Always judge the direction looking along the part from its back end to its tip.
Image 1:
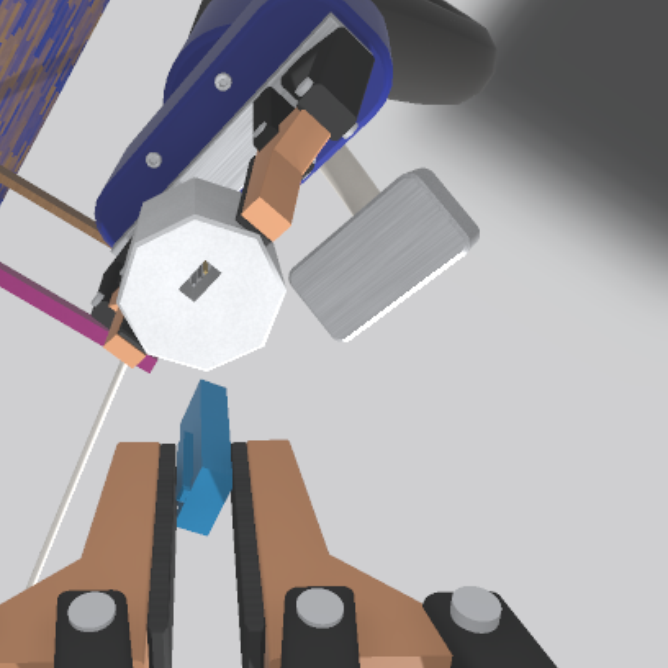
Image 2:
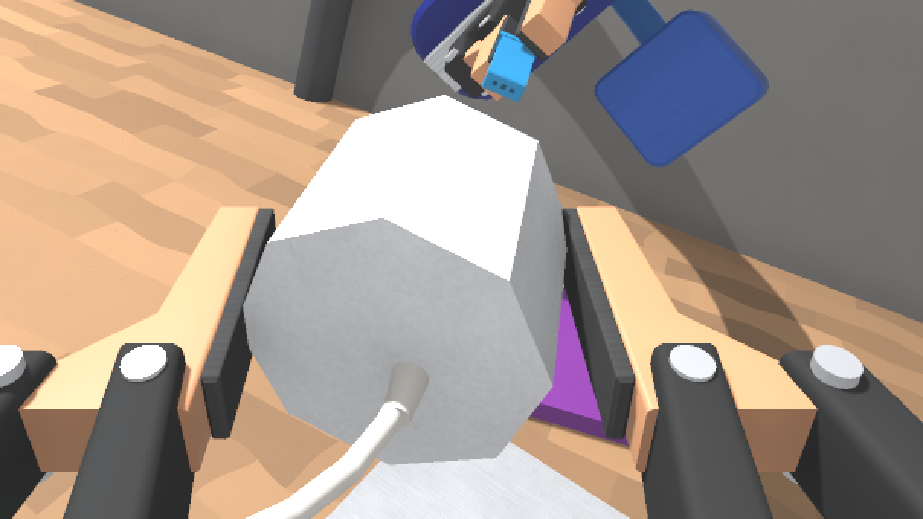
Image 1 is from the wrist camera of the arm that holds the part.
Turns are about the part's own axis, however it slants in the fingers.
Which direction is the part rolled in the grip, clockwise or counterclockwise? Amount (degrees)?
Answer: 22 degrees clockwise
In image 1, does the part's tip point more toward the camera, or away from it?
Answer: away
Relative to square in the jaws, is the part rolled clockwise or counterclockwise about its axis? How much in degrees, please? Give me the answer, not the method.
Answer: 22 degrees clockwise
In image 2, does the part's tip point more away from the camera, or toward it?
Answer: toward
